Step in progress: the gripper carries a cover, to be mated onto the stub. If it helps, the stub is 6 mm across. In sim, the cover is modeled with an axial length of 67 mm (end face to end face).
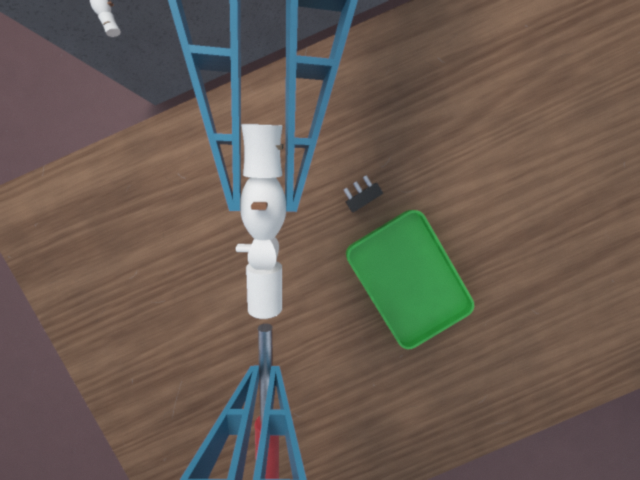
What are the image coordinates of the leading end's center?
(265, 309)

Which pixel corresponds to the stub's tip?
(265, 327)

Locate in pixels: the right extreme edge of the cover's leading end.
(281, 308)

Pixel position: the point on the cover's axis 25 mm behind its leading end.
(264, 248)

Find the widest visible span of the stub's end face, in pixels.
15

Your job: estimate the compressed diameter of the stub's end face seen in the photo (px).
9

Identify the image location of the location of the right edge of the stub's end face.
(272, 327)

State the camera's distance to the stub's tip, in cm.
13.9 cm

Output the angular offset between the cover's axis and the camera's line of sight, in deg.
58

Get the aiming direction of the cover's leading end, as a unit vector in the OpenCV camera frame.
[-0.04, 0.95, 0.31]

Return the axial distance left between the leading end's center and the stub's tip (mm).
11.7

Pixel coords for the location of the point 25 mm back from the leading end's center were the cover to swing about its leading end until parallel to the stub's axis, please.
(264, 248)

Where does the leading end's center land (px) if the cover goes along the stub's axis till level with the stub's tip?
(265, 335)

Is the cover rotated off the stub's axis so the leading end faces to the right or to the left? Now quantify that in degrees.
0 degrees

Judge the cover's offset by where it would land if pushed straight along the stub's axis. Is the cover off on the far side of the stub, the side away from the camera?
No
